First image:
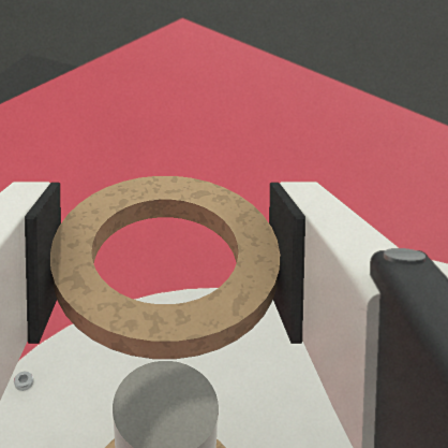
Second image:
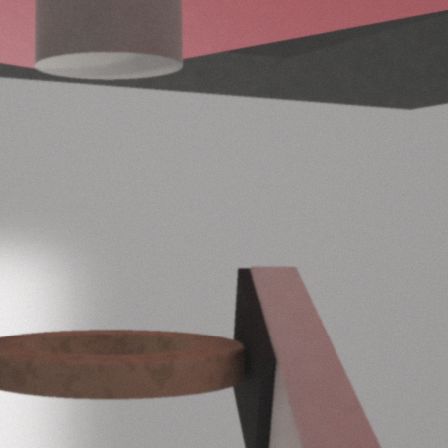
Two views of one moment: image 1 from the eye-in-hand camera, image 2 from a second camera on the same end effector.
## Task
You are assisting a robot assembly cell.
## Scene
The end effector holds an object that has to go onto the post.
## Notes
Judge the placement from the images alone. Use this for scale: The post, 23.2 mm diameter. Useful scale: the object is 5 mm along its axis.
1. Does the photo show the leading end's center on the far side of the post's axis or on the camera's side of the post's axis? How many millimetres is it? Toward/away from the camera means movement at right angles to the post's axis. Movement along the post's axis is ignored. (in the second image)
0 mm
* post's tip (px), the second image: (108, 66)
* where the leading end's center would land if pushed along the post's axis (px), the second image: (109, 66)
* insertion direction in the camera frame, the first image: [0.00, 0.83, 0.56]
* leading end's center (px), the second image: (109, 343)
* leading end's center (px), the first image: (165, 265)
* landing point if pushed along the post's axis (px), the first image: (165, 405)
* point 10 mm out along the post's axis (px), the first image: (165, 377)
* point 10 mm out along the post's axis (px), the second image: (108, 130)
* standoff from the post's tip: 43 mm
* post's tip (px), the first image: (165, 405)
